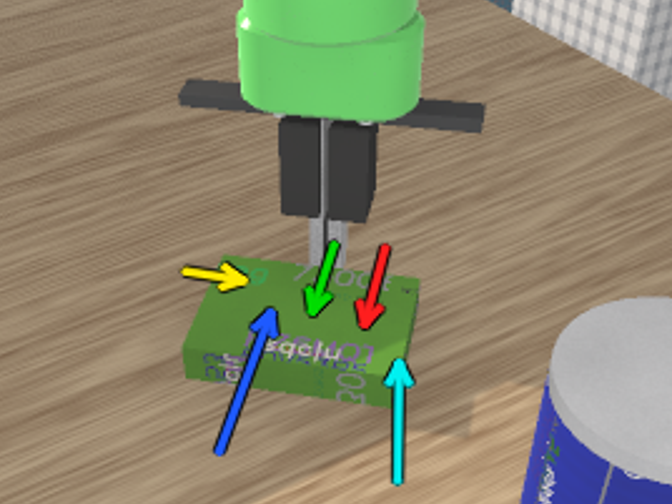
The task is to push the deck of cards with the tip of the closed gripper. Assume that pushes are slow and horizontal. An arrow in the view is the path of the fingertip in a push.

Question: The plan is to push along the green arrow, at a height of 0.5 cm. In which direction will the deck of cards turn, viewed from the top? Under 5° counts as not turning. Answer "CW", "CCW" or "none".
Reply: none
